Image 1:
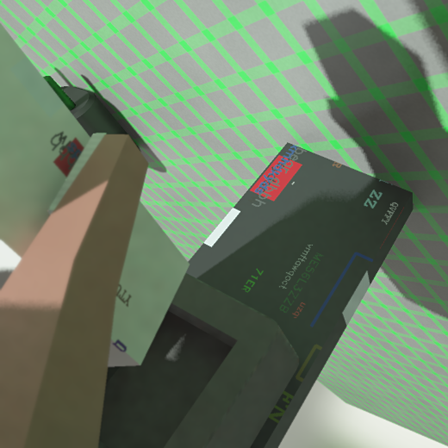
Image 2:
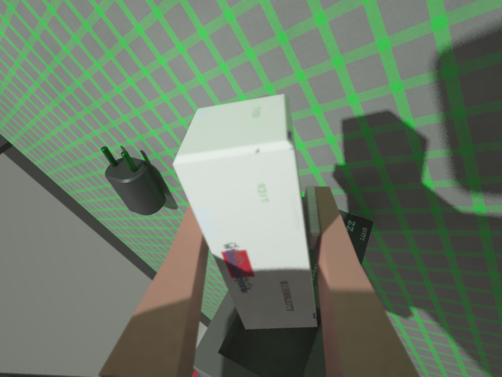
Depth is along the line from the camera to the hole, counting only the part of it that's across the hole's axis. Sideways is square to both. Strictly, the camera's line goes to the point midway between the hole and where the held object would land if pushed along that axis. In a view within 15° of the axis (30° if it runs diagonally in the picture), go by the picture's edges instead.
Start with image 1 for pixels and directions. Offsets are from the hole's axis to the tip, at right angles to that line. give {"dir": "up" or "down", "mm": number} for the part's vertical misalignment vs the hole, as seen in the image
{"dir": "up", "mm": 5.6}
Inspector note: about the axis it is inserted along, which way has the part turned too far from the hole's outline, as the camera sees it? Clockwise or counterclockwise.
counterclockwise
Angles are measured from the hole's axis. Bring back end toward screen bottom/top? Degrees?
Toward screen bottom, 5°
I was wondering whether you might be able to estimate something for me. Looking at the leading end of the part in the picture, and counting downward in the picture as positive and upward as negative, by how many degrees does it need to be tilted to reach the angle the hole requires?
-5°
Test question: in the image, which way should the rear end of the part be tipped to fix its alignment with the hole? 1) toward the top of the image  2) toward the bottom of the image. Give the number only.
2
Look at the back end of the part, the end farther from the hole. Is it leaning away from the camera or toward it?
Away
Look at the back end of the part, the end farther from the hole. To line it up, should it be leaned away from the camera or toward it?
Toward it
